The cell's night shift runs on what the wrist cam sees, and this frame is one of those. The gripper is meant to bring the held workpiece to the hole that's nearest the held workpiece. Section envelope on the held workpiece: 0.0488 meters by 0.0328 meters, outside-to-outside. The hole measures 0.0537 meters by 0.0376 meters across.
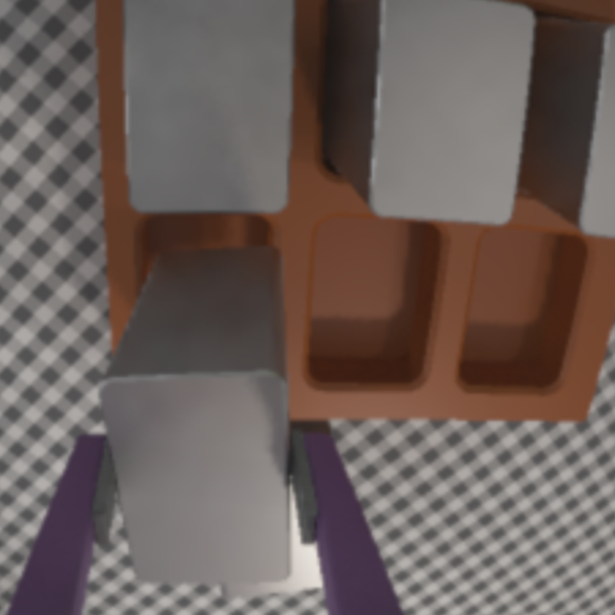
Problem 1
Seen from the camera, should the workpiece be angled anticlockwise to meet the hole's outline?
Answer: No

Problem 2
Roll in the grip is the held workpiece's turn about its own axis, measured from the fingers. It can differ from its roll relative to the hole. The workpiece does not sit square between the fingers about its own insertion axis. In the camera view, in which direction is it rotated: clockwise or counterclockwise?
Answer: Counterclockwise

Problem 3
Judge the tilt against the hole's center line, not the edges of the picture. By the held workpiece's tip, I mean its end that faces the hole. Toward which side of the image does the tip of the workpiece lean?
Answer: Right

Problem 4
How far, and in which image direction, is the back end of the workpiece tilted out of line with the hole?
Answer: 5° to the left

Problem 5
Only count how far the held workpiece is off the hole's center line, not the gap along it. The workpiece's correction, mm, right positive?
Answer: -4.7 mm
